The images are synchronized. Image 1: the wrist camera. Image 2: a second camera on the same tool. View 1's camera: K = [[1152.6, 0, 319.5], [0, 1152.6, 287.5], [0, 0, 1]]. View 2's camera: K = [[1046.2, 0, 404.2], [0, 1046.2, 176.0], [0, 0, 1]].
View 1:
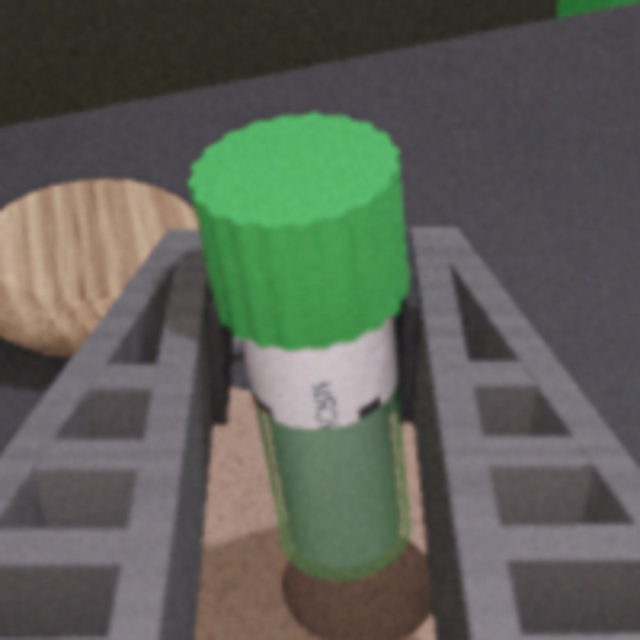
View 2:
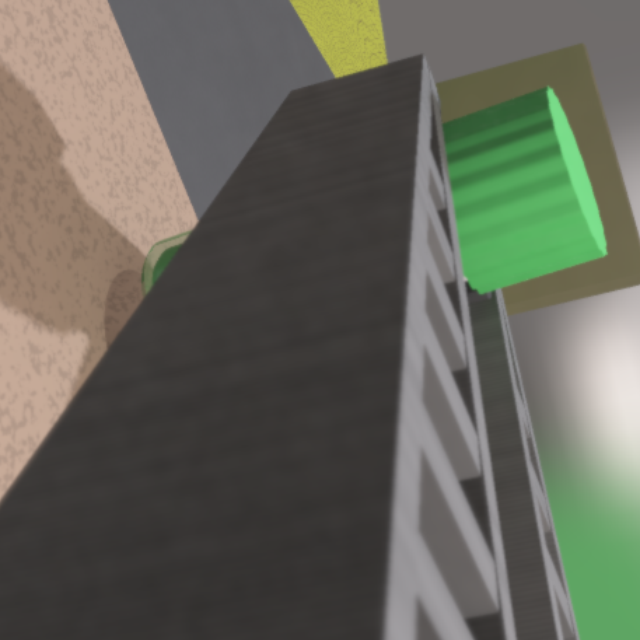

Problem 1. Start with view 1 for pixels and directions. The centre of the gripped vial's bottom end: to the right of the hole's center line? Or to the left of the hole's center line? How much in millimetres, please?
2 mm left
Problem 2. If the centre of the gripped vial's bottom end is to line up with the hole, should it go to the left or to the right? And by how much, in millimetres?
2 mm right
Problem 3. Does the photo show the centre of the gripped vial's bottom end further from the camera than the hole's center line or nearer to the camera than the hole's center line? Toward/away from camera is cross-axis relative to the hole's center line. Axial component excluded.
further
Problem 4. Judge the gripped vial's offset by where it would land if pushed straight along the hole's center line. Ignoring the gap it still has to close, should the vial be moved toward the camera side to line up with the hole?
Yes
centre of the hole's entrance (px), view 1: (359, 583)
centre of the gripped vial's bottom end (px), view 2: (174, 303)
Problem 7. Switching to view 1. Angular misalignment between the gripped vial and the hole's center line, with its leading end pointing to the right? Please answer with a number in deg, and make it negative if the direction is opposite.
6.1
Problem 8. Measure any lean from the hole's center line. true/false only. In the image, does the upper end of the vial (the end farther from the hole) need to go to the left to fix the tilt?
false
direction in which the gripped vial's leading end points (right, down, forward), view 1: [0.11, 0.79, 0.60]
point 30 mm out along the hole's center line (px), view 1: (365, 399)
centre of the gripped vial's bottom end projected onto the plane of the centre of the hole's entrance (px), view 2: (145, 310)
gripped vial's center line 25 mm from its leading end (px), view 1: (324, 384)
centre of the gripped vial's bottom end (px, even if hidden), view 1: (346, 532)
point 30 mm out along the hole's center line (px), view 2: (371, 289)
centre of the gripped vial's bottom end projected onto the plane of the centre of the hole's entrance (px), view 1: (345, 555)
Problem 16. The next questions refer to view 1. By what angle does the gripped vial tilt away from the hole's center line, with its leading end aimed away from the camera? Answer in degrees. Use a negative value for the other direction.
1.9
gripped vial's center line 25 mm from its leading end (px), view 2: (352, 244)
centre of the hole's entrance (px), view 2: (143, 344)
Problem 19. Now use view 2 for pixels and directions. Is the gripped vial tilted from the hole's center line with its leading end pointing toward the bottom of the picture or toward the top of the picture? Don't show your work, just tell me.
down
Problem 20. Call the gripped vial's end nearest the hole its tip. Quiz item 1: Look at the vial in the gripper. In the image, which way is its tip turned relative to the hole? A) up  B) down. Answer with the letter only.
B
